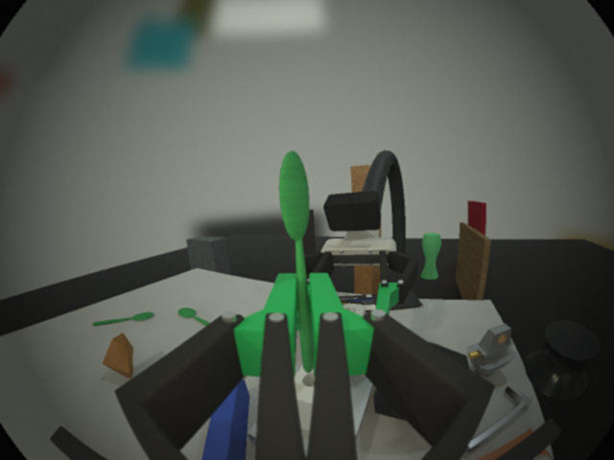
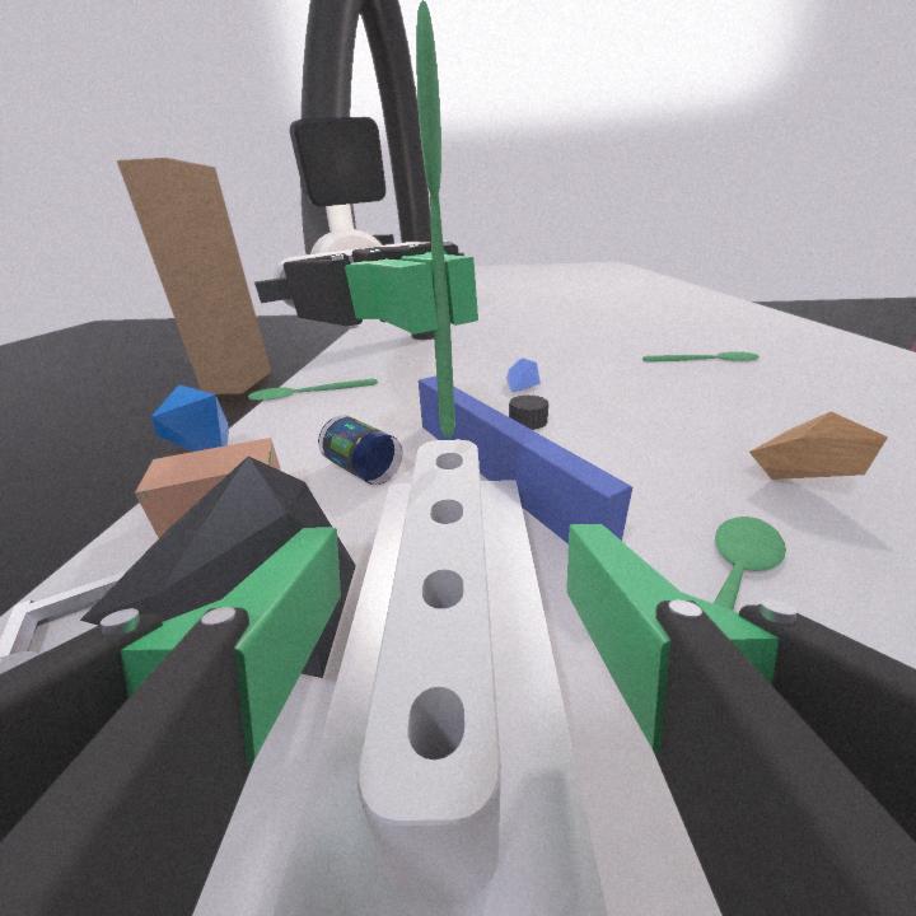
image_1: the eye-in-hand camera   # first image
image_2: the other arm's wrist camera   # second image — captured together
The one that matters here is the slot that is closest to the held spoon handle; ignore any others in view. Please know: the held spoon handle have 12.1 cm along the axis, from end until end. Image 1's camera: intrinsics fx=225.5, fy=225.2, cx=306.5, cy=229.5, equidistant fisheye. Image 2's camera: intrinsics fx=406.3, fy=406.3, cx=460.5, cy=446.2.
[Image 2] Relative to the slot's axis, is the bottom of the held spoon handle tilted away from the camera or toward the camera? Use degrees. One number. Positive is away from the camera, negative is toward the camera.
0.0
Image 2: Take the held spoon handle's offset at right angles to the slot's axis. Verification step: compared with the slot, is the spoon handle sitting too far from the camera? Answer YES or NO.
YES
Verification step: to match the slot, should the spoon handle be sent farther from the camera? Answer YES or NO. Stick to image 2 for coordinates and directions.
NO
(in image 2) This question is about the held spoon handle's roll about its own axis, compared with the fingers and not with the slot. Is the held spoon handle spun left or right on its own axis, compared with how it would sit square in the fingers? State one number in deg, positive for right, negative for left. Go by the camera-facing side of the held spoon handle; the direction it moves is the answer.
-25.1
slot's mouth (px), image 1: x=311, y=379
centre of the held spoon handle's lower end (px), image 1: x=309, y=370
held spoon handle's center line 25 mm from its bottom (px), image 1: x=306, y=338
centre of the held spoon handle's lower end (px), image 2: x=448, y=434
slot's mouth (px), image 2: x=449, y=460
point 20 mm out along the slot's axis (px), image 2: x=446, y=415
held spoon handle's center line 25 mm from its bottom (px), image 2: x=444, y=373
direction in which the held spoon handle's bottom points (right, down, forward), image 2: [0.04, 0.87, 0.49]
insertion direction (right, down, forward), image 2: [0.04, 0.87, 0.49]
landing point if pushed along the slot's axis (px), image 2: x=449, y=457
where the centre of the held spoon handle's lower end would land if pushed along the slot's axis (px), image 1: x=310, y=381
